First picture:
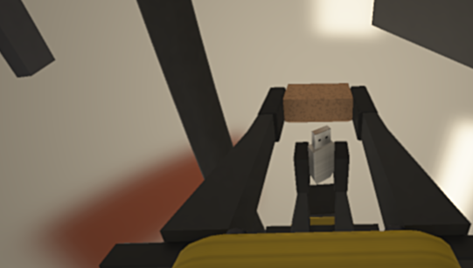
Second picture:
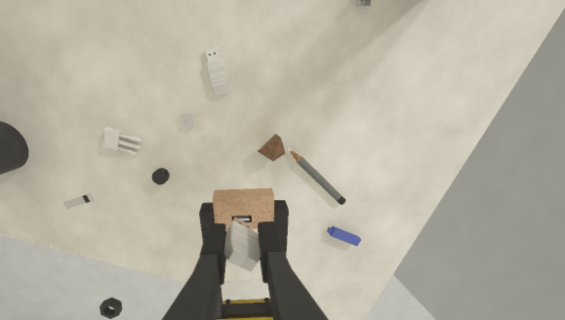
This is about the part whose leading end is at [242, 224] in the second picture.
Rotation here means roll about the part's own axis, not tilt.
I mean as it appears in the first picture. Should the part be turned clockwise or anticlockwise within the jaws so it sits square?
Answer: clockwise
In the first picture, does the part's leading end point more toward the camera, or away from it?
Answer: toward
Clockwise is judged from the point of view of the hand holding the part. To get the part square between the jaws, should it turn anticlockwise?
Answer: yes
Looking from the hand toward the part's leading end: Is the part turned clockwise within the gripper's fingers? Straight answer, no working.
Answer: yes
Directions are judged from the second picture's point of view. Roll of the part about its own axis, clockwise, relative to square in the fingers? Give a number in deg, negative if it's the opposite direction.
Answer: +31
